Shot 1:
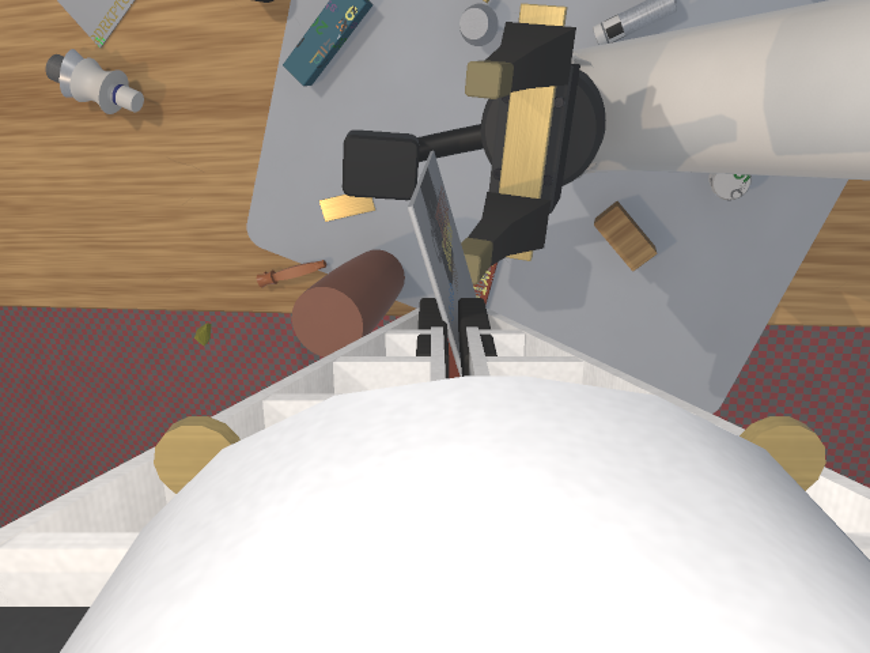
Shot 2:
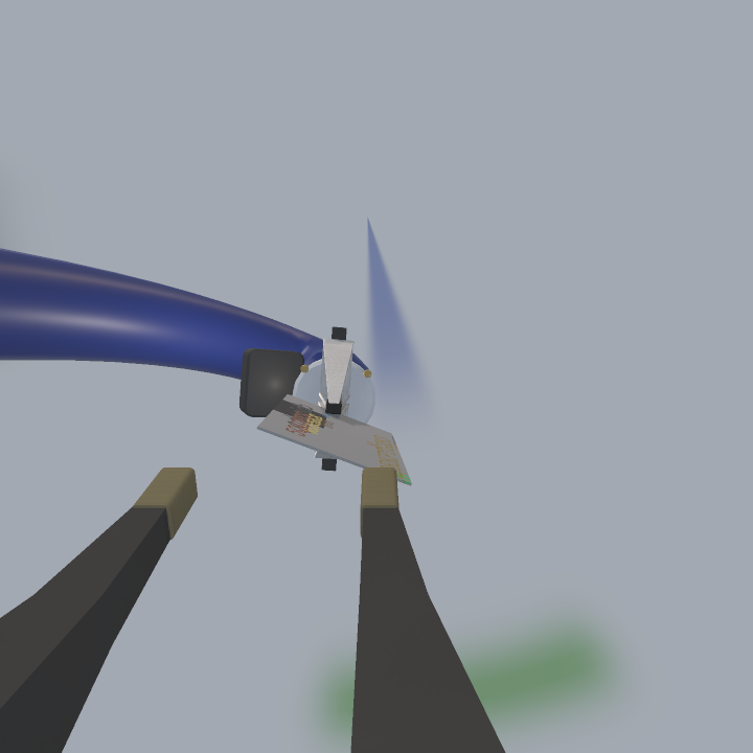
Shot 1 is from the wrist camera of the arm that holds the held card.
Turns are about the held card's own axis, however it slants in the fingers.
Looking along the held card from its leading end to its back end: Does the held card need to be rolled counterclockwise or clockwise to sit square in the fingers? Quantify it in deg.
counterclockwise, 17°
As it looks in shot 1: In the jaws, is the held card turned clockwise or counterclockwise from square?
counterclockwise
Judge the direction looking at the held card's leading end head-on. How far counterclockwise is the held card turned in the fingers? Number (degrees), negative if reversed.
-17
